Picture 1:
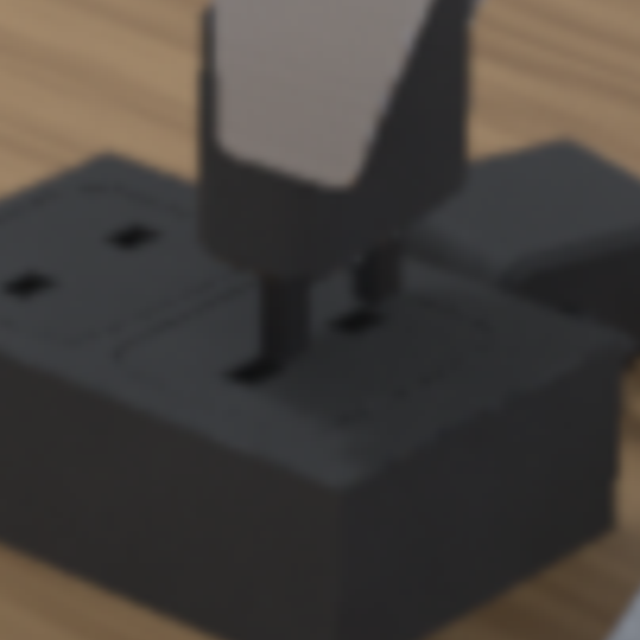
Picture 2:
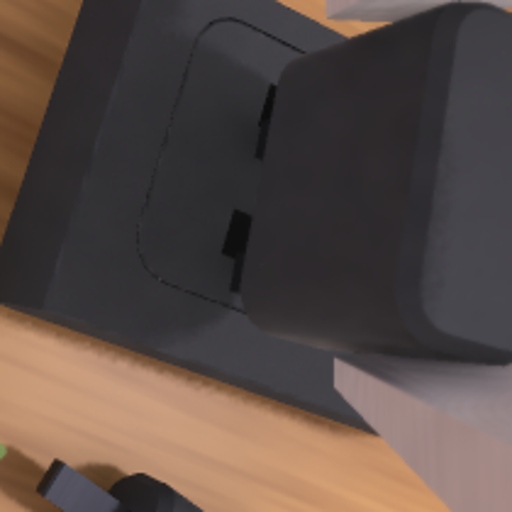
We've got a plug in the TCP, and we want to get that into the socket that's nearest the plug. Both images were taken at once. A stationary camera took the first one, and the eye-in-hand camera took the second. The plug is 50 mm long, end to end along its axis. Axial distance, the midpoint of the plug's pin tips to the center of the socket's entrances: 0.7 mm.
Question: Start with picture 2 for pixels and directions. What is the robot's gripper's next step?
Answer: Tilt the plug's rear end 2 degrees toward the bottom of the picture, pivoting on its leading end. Roll it 5 degrees clockwise, as seen from its rear end. Move the plug 5.7 mm toward the top of the picture and 2.0 mm to the far side. Then guide it straight in.
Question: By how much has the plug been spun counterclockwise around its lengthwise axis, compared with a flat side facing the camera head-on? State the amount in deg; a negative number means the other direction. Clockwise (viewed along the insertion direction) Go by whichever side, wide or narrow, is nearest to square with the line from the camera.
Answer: -22
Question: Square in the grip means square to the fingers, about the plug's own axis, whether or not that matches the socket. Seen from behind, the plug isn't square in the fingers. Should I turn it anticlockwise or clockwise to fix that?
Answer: anticlockwise
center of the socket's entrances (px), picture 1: (305, 346)
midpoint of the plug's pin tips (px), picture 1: (330, 326)
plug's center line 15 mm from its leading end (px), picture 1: (333, 224)
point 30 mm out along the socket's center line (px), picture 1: (311, 136)
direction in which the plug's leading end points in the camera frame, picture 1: [0.02, 0.94, 0.35]
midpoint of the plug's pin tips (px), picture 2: (254, 208)
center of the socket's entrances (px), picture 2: (259, 172)
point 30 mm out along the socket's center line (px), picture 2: (385, 158)
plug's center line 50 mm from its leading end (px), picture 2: (496, 177)
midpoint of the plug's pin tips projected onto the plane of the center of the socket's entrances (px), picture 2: (252, 208)
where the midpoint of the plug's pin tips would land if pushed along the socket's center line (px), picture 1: (330, 331)
